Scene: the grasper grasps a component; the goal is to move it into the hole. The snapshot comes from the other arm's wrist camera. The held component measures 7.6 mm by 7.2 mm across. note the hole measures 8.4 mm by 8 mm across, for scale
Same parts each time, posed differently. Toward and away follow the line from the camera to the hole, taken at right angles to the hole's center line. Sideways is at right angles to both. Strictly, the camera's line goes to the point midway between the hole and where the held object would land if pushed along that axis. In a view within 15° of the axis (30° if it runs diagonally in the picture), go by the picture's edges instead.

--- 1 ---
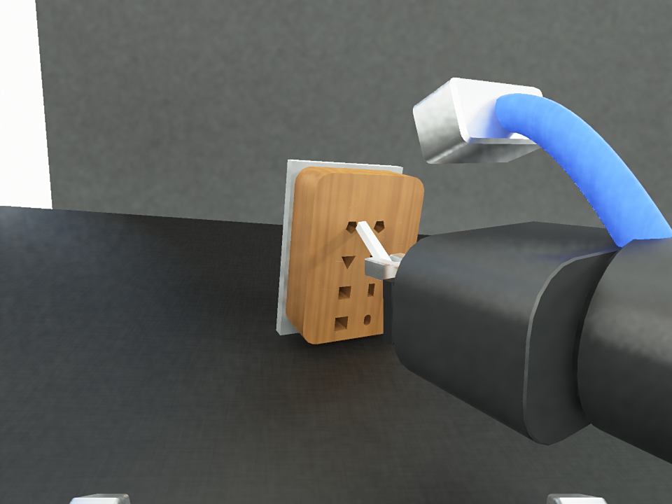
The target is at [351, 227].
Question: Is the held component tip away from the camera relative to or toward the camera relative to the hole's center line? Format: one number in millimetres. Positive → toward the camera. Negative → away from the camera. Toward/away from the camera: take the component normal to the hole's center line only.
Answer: -4.3
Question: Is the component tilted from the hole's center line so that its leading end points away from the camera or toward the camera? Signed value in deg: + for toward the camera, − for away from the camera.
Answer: 0
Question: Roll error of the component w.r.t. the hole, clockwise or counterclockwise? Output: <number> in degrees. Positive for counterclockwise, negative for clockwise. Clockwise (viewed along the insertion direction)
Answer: 11
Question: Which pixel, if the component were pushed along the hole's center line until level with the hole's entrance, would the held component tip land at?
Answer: [359, 225]
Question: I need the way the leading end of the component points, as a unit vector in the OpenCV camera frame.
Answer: [-0.29, -0.56, 0.77]

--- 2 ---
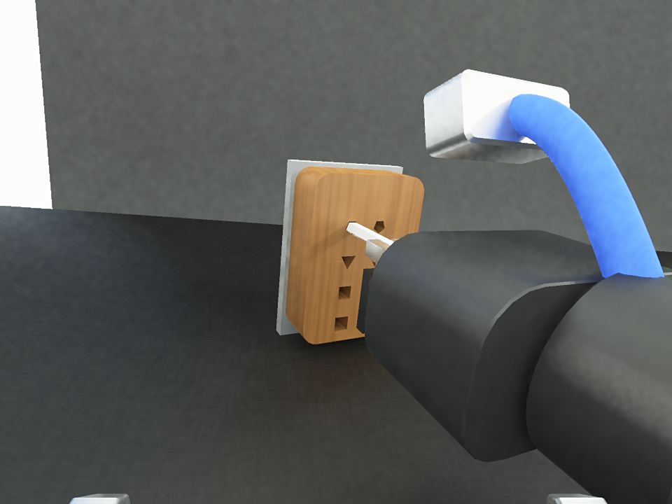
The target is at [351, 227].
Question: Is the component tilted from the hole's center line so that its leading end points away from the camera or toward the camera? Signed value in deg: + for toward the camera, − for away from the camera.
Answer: -2
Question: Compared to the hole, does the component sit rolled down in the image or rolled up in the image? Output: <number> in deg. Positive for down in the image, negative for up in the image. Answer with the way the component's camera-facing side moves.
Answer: 0
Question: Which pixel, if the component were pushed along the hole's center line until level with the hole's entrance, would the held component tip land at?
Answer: [351, 227]
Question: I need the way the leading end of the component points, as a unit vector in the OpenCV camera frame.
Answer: [-0.42, -0.29, 0.86]

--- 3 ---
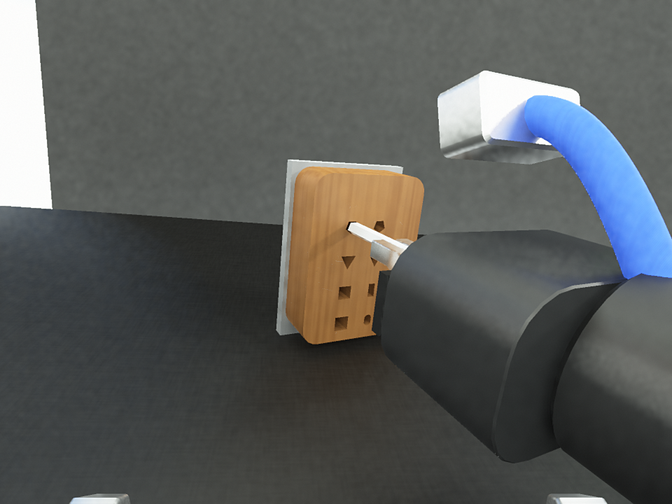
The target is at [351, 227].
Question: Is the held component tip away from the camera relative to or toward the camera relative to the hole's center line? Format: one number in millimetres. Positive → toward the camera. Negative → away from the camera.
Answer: 0.0
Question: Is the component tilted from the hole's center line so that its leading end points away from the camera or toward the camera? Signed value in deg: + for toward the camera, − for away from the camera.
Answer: 0
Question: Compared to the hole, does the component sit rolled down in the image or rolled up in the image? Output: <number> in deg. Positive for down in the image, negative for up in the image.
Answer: 0
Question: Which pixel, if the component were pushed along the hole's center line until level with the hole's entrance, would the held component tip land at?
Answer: [351, 227]
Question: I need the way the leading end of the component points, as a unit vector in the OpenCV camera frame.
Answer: [-0.46, -0.29, 0.84]

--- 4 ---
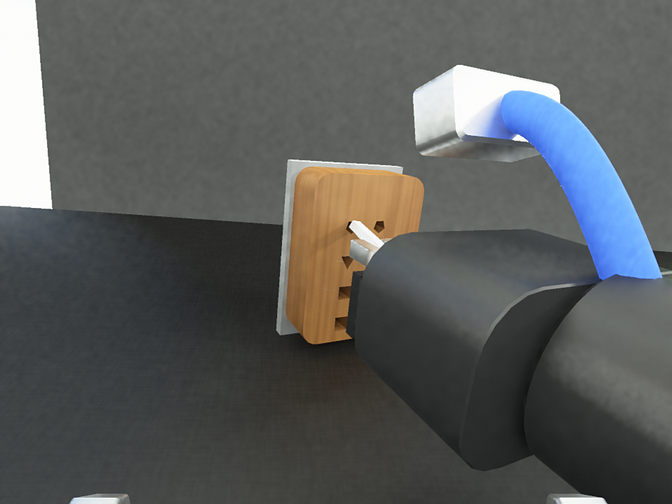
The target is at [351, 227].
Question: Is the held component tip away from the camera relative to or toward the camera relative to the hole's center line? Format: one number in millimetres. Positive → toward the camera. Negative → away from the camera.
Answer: -0.3
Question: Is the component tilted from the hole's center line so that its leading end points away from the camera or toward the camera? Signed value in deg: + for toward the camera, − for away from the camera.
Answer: -12
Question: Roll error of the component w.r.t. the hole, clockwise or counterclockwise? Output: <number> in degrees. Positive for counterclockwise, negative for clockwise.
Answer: -7
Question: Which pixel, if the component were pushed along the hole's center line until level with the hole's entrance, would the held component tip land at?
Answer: [353, 225]
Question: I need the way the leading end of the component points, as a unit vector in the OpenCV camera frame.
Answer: [-0.23, -0.31, 0.92]

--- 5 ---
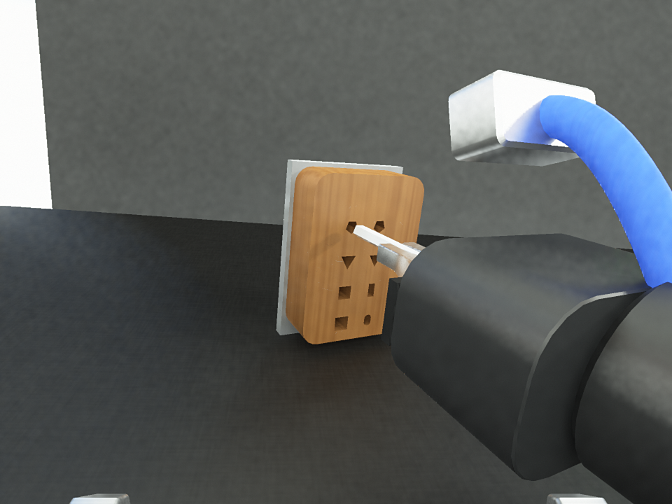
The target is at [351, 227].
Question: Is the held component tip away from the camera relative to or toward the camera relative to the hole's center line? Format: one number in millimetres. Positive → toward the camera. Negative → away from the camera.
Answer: 0.0
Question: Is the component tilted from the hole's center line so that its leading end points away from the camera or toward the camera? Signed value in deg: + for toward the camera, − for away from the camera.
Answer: 0
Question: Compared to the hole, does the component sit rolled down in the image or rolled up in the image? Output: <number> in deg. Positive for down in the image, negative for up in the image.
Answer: 0
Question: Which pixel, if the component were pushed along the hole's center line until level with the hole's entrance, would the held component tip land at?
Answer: [351, 227]
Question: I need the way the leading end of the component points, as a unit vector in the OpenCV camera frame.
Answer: [-0.46, -0.29, 0.84]

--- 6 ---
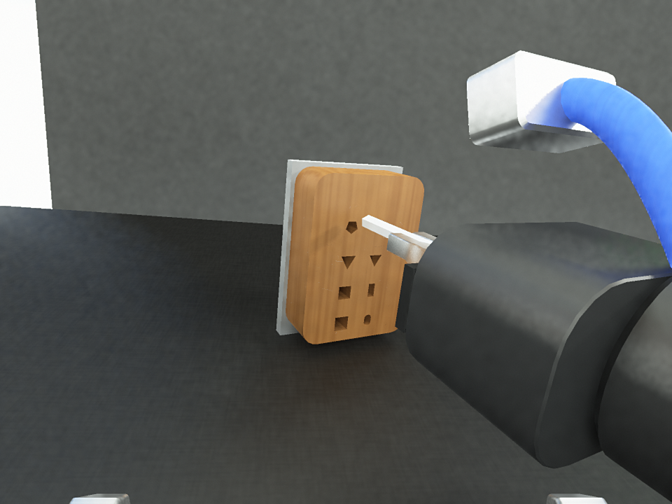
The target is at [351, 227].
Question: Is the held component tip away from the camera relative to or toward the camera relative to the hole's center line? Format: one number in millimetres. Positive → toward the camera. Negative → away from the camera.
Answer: -0.5
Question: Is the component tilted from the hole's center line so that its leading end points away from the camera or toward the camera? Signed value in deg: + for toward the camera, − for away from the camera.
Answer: 0
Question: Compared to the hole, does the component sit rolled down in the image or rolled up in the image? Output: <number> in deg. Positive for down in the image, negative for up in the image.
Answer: 27
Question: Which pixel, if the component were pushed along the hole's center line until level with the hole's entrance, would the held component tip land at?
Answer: [357, 217]
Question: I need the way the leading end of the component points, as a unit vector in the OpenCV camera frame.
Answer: [-0.46, -0.29, 0.84]

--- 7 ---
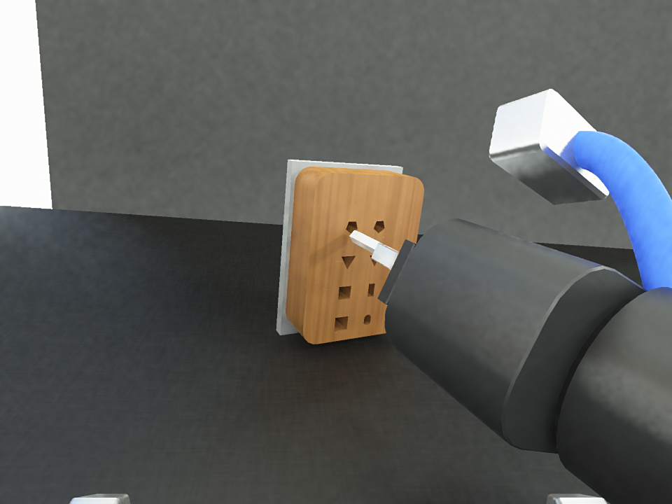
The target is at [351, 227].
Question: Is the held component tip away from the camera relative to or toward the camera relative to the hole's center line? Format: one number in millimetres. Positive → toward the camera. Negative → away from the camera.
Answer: -2.3
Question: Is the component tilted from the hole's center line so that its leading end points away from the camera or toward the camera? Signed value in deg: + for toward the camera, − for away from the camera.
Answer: 0
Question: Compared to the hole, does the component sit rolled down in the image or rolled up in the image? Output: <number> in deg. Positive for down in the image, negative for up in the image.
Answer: -21
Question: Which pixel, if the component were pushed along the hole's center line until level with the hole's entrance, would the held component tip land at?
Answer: [351, 234]
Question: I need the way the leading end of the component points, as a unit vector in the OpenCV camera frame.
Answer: [-0.46, -0.29, 0.84]

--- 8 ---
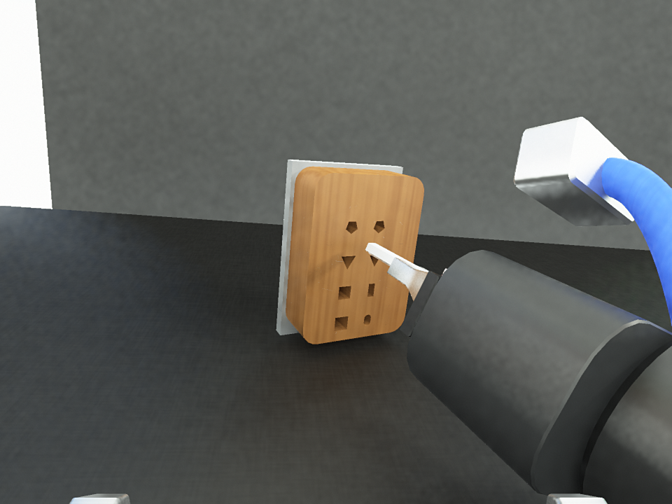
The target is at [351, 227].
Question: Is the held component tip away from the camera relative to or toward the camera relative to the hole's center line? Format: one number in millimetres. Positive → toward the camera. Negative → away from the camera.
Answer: -11.8
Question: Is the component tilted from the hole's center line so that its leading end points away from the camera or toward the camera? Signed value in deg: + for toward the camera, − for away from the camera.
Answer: -2
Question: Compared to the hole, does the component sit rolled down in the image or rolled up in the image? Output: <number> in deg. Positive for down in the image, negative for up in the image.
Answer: -3
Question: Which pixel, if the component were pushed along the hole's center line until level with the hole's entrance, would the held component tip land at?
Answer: [361, 242]
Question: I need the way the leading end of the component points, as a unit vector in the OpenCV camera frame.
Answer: [-0.43, -0.29, 0.85]
